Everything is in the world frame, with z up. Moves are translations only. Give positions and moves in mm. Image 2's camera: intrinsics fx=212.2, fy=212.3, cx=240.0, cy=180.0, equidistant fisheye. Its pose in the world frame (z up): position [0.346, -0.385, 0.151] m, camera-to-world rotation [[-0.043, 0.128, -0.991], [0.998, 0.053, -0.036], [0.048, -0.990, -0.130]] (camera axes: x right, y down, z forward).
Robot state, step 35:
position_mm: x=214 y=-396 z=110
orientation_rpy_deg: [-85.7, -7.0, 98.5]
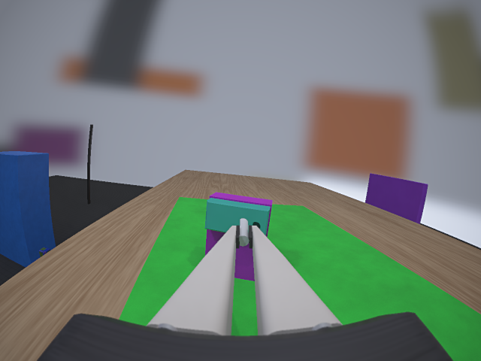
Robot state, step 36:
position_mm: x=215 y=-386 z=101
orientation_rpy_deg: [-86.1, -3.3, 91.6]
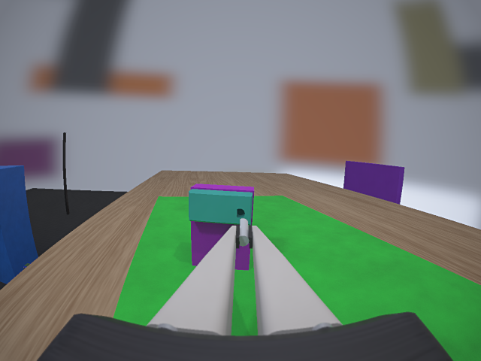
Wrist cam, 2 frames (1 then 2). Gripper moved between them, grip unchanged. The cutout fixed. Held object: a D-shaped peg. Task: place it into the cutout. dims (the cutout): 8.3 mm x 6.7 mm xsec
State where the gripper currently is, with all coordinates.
x=215 y=-386 z=101
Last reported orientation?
[-86.1, -3.3, 91.6]
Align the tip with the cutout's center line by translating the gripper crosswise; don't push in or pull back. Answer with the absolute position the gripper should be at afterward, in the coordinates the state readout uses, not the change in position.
x=215 y=-389 z=103
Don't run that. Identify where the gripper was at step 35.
x=214 y=-396 z=110
